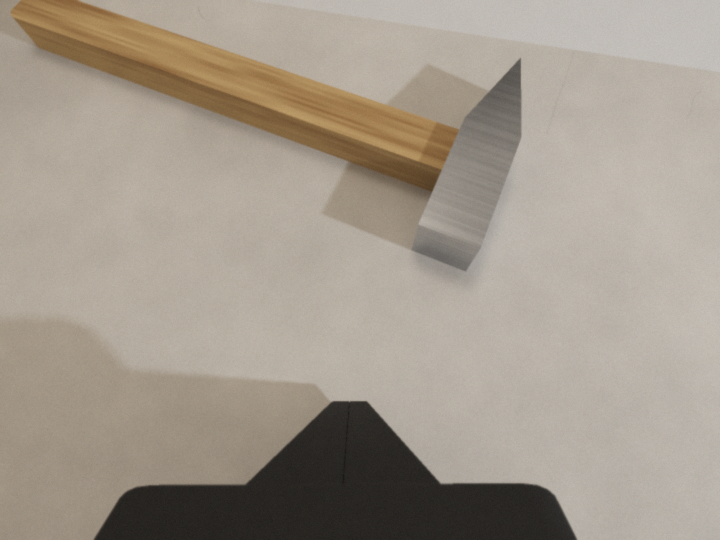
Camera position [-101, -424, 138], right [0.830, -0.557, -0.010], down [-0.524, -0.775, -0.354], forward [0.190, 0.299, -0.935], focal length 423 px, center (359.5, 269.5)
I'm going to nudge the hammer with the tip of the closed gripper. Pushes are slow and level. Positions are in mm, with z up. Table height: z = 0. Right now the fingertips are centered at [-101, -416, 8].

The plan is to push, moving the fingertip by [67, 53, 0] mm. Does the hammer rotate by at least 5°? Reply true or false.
false

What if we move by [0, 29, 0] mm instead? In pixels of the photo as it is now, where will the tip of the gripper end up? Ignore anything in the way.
[299, 327]
